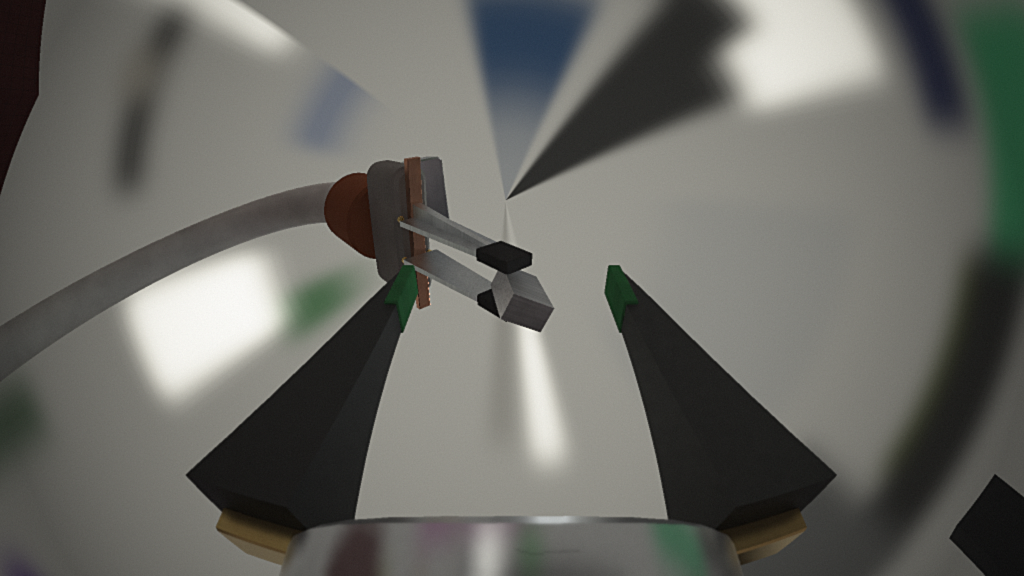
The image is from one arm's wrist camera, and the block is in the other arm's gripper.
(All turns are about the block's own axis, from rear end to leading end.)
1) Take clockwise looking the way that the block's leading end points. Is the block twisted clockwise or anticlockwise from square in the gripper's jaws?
anticlockwise
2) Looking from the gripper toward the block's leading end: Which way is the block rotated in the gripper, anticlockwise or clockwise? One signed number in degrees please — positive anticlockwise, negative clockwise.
+25
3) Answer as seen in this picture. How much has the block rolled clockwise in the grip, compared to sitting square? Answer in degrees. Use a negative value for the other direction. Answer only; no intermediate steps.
+25
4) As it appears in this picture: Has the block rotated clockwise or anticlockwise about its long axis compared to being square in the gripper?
clockwise
